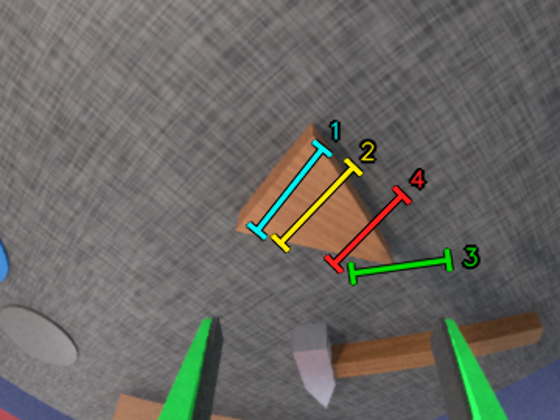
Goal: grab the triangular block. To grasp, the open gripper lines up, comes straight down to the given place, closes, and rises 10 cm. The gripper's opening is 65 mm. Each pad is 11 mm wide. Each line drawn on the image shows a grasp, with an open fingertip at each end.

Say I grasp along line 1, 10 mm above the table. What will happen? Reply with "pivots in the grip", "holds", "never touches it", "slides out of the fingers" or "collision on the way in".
collision on the way in
